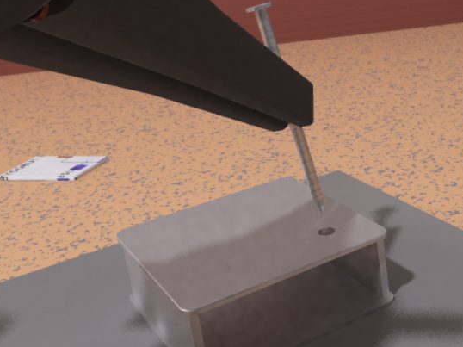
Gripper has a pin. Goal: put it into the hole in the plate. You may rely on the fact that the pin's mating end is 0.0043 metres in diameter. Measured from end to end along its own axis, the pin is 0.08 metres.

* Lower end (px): [323, 213]
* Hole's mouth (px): [326, 231]
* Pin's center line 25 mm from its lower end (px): [303, 151]
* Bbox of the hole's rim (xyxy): [317, 227, 335, 235]
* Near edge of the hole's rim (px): [327, 235]
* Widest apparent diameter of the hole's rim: 18 px
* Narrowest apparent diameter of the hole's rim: 8 px
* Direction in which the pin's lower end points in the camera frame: [0.25, 0.94, 0.23]
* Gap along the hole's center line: 7.3 mm
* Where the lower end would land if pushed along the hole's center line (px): [325, 231]
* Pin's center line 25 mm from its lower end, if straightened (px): [314, 151]
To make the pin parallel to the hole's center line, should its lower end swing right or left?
Left
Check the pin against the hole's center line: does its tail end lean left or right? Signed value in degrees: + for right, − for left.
-9.0
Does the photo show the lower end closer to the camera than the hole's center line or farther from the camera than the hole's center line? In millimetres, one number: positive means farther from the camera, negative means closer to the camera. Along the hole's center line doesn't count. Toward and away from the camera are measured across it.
0.2
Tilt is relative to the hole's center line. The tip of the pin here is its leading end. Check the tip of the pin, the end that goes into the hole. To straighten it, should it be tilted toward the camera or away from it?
Away from it
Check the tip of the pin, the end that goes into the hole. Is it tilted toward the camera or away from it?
Toward the camera
